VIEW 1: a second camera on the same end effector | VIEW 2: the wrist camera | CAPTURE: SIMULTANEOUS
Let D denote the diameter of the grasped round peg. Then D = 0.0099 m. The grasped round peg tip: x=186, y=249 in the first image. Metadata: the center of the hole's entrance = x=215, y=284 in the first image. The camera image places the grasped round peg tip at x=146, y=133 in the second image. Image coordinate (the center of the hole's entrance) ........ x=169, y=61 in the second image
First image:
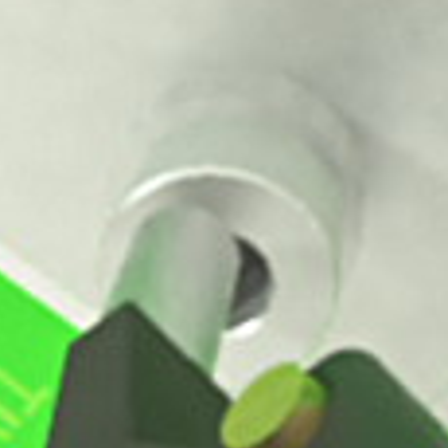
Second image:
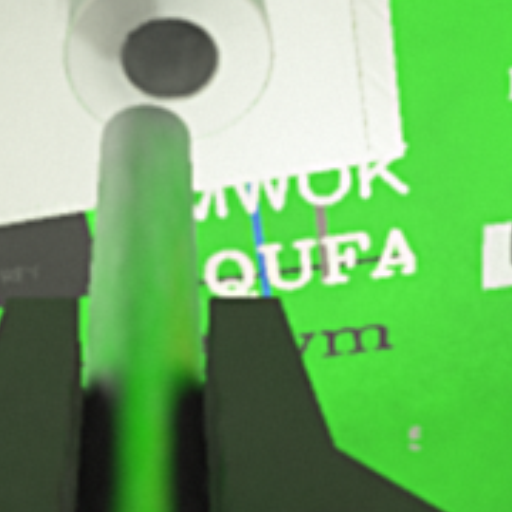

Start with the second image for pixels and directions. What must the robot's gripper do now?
Shift the grasped round peg 2.6 mm right and 5.9 mm towards the camera. Then slide it straight in.
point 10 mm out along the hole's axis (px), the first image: x=201, y=337
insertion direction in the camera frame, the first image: [0.12, -0.32, 0.94]
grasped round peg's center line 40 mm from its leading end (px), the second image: x=143, y=444
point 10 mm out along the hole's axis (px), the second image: x=170, y=114
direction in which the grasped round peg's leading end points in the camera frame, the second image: [-0.06, -0.55, 0.83]
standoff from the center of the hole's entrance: 5.3 mm
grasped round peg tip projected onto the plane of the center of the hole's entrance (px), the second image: x=146, y=104
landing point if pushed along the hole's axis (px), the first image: x=194, y=223
